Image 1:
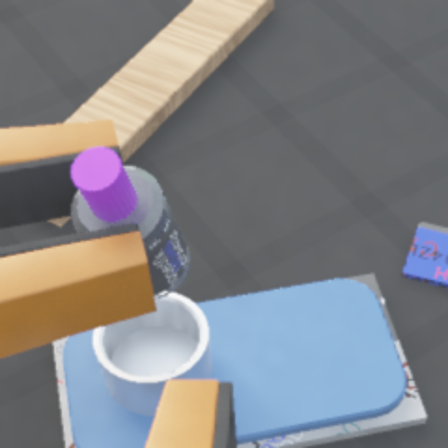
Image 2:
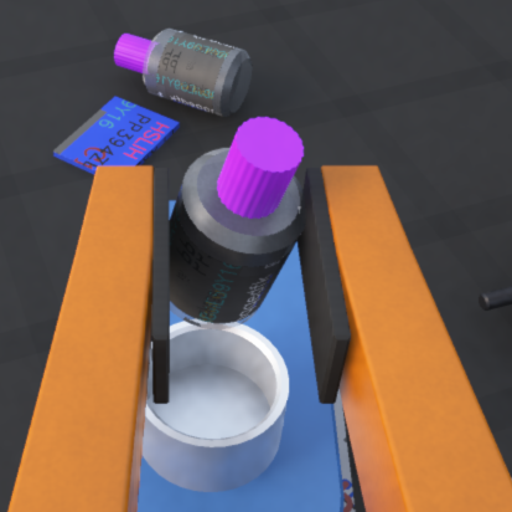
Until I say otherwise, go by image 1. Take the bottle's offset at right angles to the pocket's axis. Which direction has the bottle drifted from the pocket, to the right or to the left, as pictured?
It has drifted to the right.

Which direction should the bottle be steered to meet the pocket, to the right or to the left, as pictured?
It should be steered to the left.

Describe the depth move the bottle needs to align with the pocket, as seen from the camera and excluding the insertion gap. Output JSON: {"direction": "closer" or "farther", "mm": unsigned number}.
{"direction": "closer", "mm": 1.5}

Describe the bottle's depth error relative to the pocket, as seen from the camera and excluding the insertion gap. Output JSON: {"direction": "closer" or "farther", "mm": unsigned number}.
{"direction": "farther", "mm": 1.5}

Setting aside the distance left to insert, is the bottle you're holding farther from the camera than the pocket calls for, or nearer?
Farther

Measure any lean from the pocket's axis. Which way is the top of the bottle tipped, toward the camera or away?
toward

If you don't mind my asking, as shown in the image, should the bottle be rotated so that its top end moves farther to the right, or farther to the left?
Its top end should move 10° farther to the right.

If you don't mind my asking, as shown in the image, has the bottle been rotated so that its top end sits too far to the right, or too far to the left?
Its top end sits 10° too far to the left.
